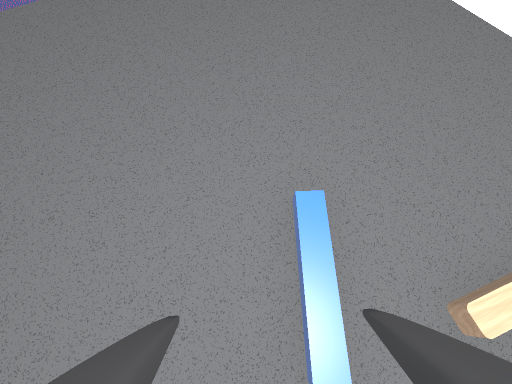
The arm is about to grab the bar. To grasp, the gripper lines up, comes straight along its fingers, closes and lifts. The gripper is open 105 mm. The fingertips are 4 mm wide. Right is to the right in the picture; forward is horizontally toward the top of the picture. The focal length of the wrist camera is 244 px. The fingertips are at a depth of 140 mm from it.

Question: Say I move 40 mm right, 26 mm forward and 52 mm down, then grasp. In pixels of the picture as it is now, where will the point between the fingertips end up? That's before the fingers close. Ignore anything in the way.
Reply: (316, 277)

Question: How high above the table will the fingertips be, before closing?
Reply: 11 mm

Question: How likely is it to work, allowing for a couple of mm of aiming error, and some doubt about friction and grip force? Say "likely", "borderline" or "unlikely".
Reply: likely
